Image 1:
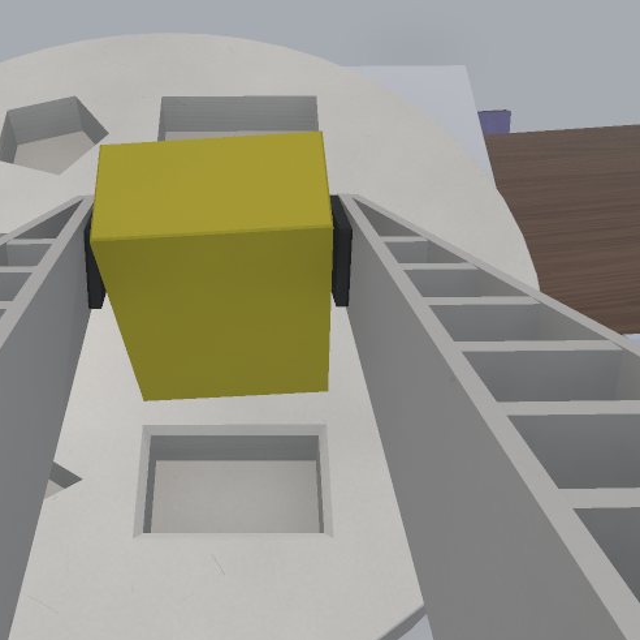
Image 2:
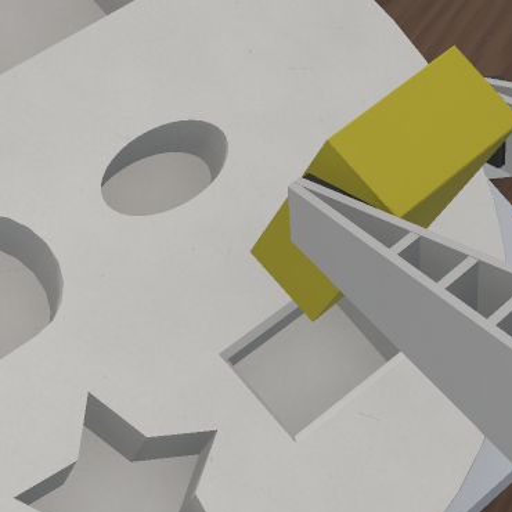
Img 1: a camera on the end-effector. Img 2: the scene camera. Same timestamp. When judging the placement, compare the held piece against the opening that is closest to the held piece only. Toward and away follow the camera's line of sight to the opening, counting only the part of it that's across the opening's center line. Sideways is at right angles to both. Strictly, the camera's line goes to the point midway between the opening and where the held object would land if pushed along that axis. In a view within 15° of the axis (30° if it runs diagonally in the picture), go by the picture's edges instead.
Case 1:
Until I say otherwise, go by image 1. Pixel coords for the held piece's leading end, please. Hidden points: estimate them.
[234, 352]
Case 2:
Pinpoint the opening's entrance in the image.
[233, 479]
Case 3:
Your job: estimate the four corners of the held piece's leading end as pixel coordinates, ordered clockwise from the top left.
[148, 316], [319, 306], [328, 392], [144, 402]
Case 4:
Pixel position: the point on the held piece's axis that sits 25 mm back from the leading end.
[224, 280]
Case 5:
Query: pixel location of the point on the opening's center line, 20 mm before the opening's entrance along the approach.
[231, 436]
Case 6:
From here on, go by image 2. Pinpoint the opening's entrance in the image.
[324, 347]
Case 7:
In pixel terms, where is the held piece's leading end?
[339, 241]
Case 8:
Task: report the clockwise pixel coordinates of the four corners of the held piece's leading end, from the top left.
[249, 252], [365, 163], [425, 230], [312, 322]
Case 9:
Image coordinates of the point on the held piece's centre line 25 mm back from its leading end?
[380, 189]
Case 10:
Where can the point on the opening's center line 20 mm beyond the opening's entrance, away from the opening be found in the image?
[354, 310]
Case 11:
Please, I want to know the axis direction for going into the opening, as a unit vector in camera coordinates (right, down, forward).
[-0.38, 0.41, 0.83]
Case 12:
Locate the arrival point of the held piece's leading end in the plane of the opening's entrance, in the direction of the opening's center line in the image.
[291, 306]
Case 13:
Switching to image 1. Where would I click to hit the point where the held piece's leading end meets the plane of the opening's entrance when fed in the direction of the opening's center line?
[238, 429]
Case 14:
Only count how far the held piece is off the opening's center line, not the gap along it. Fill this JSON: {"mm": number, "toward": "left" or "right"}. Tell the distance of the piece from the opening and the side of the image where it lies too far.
{"mm": 1.5, "toward": "right"}
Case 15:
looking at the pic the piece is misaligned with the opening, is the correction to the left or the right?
to the left
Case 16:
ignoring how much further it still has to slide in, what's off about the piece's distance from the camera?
it's too far
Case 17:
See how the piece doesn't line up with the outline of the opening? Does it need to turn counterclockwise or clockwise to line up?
clockwise
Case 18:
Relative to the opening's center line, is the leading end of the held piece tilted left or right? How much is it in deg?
Right, 2.9°
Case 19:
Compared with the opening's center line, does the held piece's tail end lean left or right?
Left
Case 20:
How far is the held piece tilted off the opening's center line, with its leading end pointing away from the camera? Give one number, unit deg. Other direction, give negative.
1.8
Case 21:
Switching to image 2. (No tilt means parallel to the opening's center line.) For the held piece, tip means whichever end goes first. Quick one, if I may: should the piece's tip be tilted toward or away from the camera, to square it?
Toward
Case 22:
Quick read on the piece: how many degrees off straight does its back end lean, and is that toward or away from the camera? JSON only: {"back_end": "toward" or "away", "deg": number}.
{"back_end": "toward", "deg": 3.2}
